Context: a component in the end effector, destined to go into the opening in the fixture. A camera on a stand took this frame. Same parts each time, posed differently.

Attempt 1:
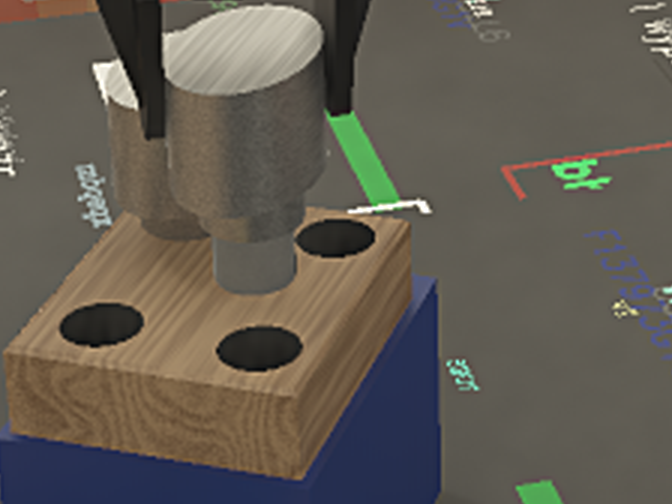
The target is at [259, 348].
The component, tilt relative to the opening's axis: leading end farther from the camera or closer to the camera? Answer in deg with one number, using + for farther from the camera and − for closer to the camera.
0

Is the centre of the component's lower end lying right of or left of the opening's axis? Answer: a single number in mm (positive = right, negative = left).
0.0

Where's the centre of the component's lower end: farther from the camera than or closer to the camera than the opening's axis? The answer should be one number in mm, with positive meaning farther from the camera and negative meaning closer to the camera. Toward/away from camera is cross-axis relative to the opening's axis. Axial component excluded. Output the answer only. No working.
0.0
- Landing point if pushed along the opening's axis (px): [259, 348]

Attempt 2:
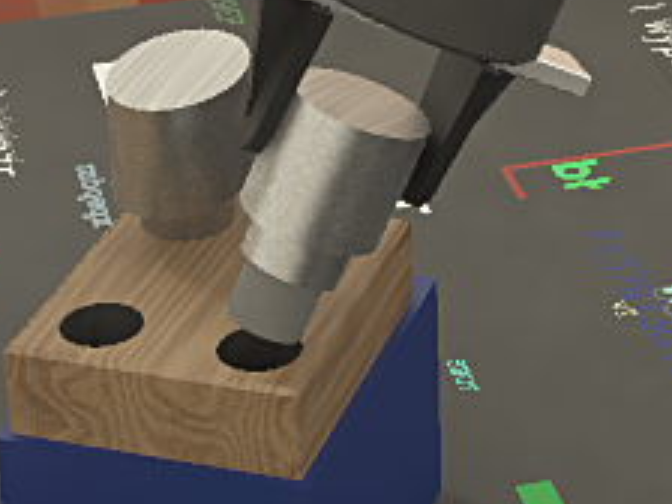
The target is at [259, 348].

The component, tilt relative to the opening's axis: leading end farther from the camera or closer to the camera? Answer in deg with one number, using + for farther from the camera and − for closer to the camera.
-10

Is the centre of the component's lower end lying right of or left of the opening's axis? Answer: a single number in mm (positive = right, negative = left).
1.3

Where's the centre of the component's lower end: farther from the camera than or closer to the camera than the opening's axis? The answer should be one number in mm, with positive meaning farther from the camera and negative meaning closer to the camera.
1.2
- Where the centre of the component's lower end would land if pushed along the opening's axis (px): [264, 345]

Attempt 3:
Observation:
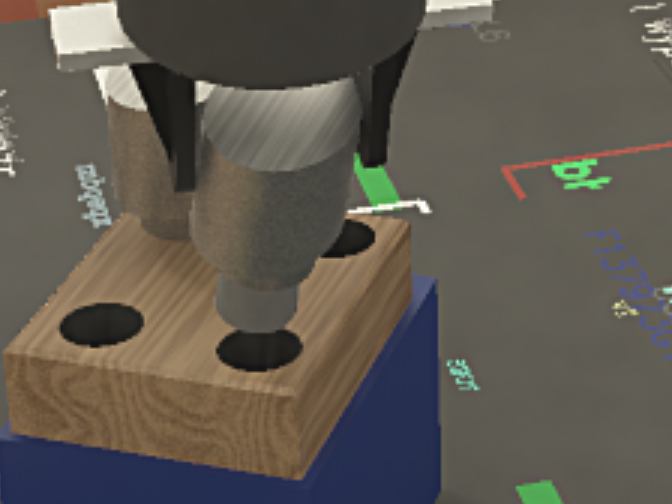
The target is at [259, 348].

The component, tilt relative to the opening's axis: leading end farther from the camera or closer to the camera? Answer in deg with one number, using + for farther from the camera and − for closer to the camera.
11

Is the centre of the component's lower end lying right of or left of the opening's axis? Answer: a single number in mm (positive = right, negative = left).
-0.5

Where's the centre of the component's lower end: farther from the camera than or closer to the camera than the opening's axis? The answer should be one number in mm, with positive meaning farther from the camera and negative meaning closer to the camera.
3.1
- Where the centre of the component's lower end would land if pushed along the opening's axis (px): [257, 342]

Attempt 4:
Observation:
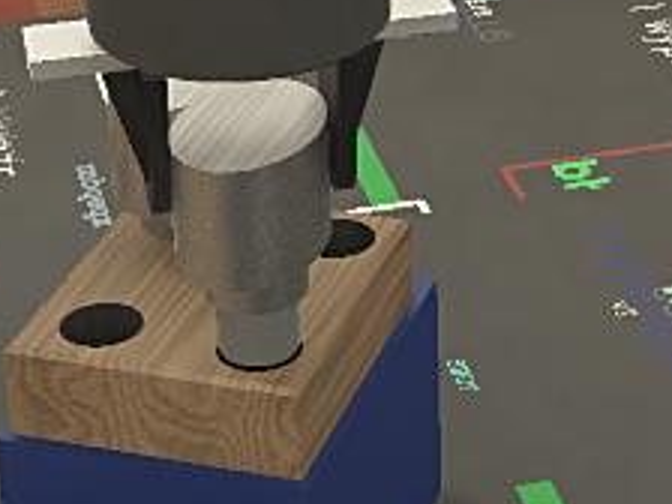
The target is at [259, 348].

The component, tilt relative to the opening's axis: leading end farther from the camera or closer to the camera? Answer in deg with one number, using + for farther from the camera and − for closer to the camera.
0

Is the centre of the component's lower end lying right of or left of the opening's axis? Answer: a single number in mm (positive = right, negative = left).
0.0

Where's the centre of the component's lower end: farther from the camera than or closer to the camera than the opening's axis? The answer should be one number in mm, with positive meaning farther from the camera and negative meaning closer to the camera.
0.0
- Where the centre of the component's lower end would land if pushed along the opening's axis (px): [259, 348]

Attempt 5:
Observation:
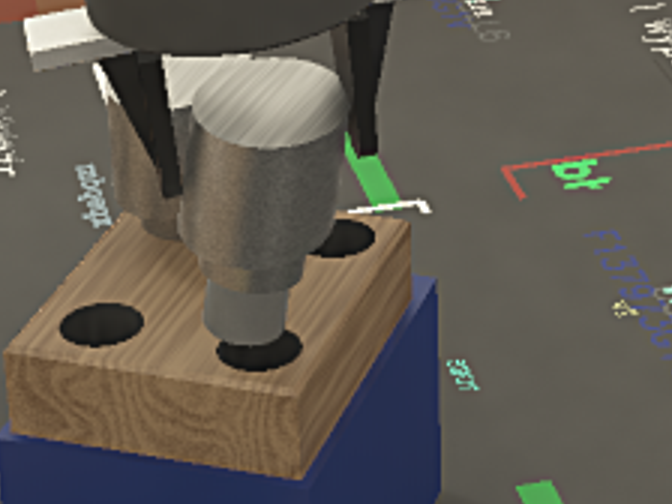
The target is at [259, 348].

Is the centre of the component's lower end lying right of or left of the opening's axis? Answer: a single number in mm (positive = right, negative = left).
-3.8

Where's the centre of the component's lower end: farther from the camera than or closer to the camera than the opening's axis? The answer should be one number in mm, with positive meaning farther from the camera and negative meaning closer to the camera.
-3.5
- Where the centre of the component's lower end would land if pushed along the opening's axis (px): [245, 356]

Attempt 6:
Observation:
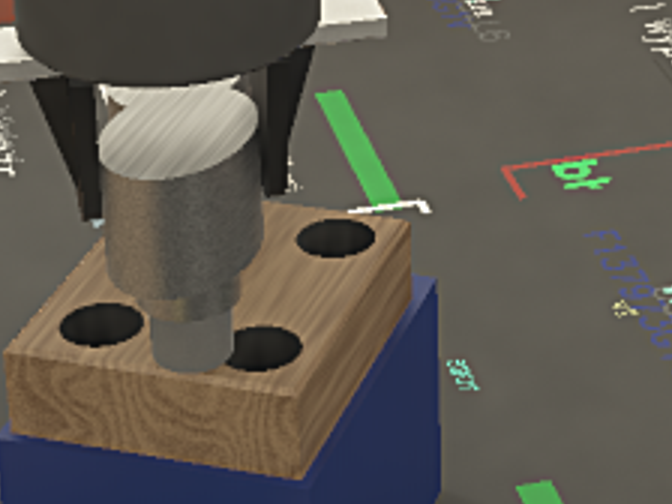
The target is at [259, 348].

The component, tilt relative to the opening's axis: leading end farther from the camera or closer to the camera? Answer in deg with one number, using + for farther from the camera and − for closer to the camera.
0

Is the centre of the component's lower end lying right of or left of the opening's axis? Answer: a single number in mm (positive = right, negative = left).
-17.3
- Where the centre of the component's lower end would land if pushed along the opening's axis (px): [193, 352]

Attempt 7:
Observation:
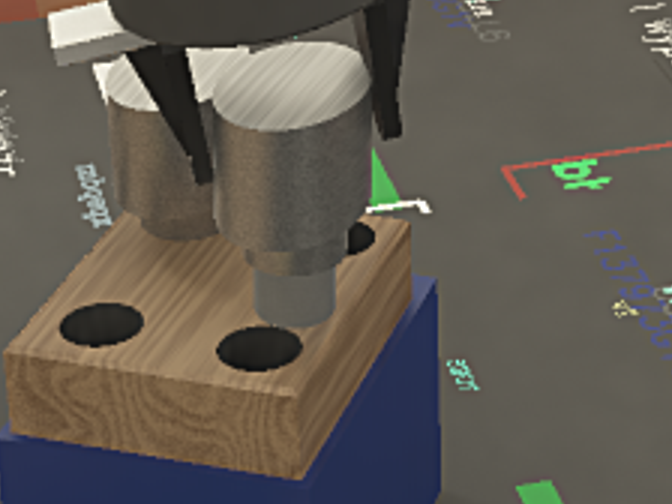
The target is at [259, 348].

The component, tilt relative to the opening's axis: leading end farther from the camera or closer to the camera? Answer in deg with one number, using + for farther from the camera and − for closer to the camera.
0

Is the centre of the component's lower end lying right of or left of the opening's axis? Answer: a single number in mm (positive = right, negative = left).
9.8

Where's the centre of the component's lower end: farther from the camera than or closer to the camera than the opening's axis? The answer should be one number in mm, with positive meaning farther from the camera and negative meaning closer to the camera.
1.3
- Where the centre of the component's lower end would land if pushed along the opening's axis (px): [296, 343]

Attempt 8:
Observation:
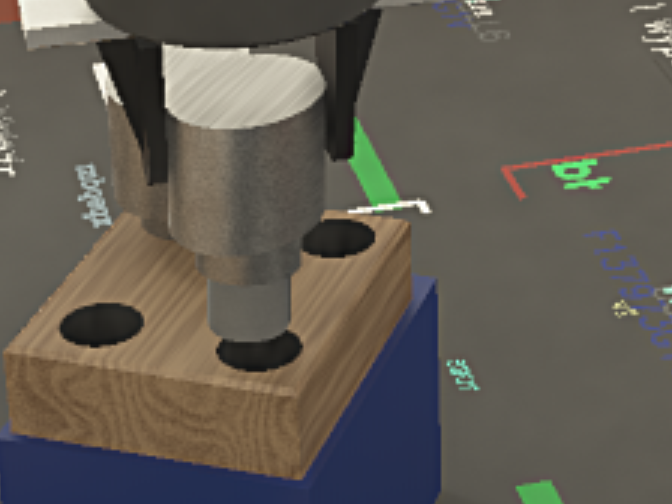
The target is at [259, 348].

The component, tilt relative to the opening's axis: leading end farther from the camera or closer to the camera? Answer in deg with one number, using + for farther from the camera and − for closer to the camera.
-5

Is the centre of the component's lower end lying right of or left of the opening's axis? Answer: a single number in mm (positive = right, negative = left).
-2.3

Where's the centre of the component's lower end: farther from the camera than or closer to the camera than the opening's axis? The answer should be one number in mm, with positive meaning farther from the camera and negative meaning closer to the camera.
-3.8
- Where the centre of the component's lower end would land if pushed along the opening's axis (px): [251, 356]
